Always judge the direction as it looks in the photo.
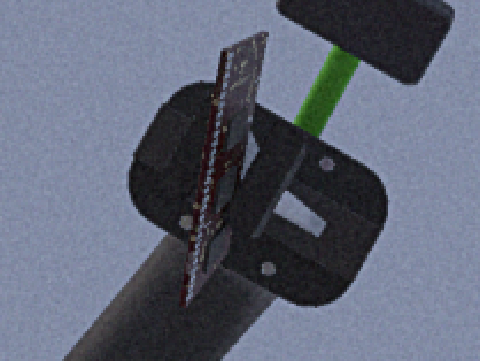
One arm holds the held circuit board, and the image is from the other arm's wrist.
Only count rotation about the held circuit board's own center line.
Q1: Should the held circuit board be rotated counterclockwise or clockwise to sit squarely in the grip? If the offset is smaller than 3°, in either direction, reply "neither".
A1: clockwise
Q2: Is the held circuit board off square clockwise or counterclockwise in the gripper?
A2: counterclockwise
